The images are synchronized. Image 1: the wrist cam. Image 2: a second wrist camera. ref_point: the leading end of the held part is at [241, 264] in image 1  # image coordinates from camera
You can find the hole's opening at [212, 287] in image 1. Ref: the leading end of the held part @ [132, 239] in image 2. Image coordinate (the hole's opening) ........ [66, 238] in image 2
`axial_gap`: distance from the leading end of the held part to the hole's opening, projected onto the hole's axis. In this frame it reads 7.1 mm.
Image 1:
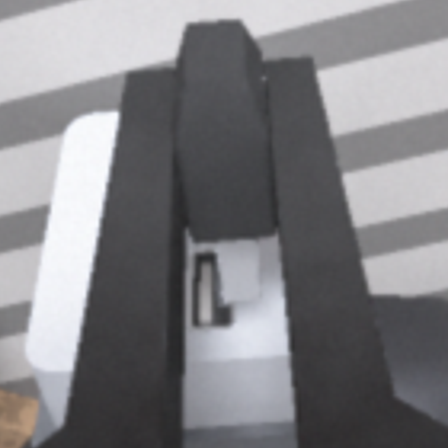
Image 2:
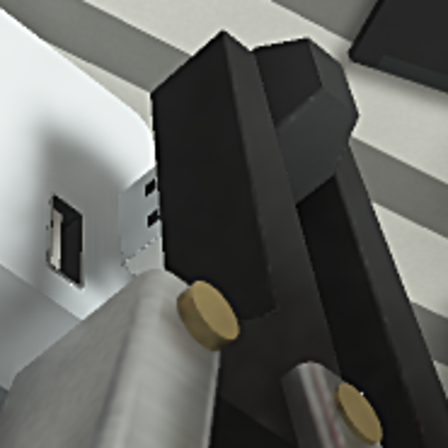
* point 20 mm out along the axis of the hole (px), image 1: [194, 176]
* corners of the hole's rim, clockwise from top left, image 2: [52, 193], [81, 214], [81, 287], [49, 264]
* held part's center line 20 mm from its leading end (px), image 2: [253, 140]
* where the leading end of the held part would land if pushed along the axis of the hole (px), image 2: [92, 271]
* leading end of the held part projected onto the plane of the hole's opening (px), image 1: [245, 300]

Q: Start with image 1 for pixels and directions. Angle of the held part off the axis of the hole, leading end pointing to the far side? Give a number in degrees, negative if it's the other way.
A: -1

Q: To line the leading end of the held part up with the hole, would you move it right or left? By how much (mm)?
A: 4.1 mm left

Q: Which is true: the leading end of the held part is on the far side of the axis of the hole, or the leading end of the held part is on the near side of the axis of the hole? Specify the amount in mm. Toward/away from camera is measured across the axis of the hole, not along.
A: 2.9 mm to the near side

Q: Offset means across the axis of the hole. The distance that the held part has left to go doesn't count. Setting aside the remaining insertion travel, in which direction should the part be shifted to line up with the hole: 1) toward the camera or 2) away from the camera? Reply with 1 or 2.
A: 2

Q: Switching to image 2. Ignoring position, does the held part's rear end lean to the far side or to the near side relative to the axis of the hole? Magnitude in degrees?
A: 1° to the far side
